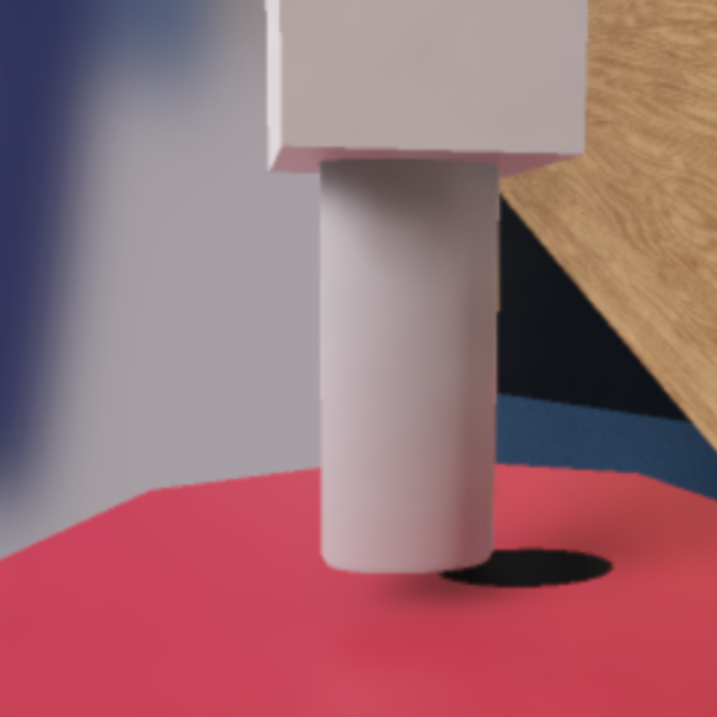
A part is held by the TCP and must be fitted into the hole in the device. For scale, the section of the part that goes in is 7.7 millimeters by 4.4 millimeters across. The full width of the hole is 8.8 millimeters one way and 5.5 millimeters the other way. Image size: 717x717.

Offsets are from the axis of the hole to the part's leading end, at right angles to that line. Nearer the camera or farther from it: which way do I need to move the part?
Farther from it.

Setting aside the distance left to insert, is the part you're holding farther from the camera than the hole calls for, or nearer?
Nearer

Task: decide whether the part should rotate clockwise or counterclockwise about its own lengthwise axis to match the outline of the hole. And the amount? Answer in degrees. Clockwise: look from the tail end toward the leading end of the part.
7 deg clockwise

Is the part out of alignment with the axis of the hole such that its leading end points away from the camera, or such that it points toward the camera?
toward

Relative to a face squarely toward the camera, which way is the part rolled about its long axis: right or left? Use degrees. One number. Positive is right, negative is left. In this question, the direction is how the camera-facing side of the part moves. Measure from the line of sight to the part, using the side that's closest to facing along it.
10

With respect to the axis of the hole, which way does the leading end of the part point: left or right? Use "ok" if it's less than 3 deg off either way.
ok

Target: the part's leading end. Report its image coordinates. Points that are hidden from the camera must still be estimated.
[408, 558]

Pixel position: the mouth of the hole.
[524, 567]

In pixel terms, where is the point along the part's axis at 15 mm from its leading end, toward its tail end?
[410, 217]

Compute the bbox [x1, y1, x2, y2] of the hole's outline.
[435, 548, 613, 587]

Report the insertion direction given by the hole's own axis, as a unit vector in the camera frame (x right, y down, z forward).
[0.01, 0.98, 0.17]

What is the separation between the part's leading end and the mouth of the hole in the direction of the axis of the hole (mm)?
2

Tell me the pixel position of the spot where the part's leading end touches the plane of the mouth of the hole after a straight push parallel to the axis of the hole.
[409, 601]

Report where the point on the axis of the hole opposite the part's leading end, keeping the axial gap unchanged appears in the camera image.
[524, 527]

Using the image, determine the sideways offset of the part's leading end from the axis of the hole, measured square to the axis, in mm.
7
